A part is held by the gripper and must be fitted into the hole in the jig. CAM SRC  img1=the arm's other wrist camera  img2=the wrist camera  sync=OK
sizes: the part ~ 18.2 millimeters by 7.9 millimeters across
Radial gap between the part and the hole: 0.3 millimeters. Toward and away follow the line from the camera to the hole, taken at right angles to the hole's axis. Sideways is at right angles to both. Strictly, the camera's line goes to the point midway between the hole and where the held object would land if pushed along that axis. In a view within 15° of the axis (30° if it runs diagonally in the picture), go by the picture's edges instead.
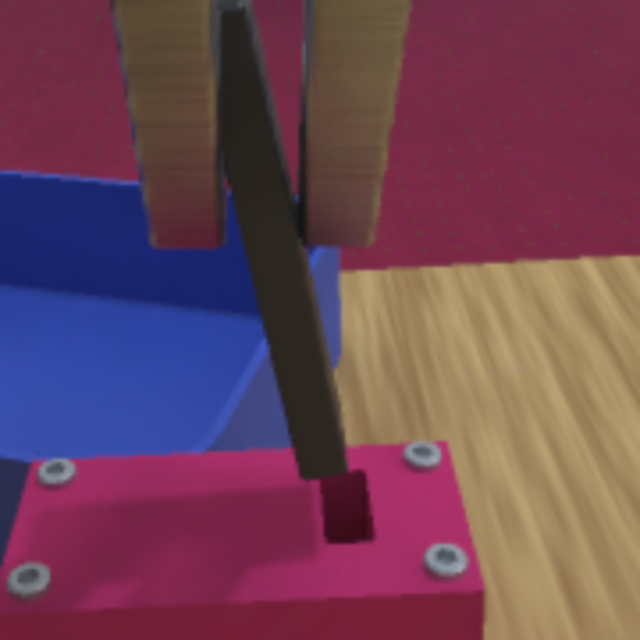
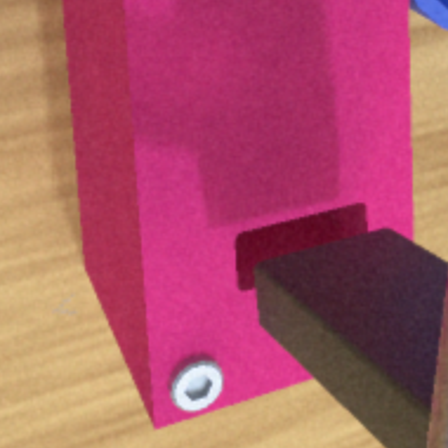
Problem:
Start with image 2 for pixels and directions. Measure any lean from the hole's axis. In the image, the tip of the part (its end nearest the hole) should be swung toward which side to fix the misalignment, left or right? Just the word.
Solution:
right

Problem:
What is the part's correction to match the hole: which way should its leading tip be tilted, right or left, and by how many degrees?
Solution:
Right, 6 degrees

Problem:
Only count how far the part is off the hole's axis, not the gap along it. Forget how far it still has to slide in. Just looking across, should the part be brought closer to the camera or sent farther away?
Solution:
farther away

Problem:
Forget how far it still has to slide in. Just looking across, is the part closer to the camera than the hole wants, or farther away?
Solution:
closer

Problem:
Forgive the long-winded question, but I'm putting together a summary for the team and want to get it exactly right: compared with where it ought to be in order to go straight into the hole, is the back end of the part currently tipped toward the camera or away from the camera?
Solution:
Toward

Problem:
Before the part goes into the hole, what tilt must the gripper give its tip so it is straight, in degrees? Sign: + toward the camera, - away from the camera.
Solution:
+7°
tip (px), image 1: [323, 448]
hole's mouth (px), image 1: [346, 505]
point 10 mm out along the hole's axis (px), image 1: [345, 458]
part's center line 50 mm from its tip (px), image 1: [260, 176]
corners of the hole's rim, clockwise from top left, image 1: [319, 471], [365, 469], [376, 542], [325, 544]
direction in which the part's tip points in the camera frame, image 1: [0.20, 0.90, 0.38]
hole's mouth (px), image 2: [303, 245]
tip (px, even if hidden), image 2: [323, 272]
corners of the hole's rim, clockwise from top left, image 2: [234, 233], [366, 200], [368, 257], [237, 293]
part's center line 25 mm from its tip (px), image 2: [415, 341]
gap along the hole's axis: 14.5 mm
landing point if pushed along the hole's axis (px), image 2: [283, 224]
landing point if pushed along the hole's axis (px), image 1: [325, 516]

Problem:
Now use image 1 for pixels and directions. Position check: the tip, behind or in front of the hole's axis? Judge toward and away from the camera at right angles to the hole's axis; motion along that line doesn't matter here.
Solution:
in front
